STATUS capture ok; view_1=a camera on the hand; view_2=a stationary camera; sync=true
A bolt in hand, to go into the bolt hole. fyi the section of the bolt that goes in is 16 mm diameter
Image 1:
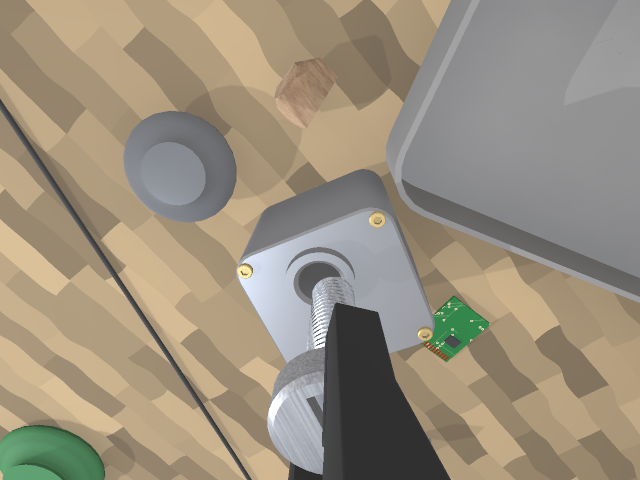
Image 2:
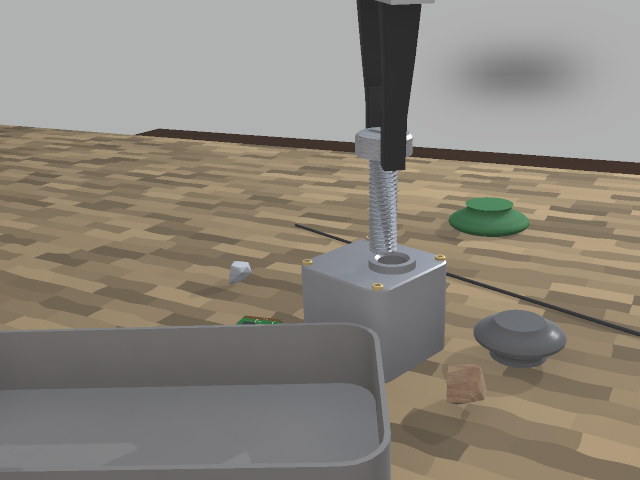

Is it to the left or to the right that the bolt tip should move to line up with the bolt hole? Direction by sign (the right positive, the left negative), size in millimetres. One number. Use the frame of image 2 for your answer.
5.2
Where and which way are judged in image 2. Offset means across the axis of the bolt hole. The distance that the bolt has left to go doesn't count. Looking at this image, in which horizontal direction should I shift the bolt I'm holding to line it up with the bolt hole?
To the right.
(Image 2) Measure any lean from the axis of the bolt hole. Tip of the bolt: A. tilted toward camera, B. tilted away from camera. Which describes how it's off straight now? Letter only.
B
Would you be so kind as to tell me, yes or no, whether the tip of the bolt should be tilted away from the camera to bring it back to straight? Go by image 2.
No
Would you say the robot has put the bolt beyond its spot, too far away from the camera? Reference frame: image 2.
No
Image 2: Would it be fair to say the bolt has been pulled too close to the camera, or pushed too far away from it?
pulled
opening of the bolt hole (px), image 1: [319, 284]
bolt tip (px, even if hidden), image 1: [333, 294]
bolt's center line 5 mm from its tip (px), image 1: [333, 301]
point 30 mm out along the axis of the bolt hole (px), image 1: [315, 330]
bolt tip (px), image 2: [382, 249]
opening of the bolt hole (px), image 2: [392, 258]
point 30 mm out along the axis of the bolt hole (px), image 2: [391, 207]
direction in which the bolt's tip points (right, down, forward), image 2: [0.03, 0.92, 0.39]
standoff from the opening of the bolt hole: 5.8 mm
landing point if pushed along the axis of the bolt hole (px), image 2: [382, 259]
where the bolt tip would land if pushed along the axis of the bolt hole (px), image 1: [333, 286]
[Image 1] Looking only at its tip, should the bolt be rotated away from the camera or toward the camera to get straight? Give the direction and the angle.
Toward the camera, 3.5°
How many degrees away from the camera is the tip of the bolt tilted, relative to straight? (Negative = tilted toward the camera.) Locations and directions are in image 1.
3.5°
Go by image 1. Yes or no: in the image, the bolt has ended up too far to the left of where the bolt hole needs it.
No
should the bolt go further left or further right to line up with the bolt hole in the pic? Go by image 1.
further left
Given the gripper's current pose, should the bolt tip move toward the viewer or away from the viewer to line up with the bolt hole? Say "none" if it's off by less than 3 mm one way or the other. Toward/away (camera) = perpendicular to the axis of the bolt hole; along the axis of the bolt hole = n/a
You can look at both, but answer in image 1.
none
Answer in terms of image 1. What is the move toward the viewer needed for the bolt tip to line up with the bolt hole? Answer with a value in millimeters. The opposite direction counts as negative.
0.7
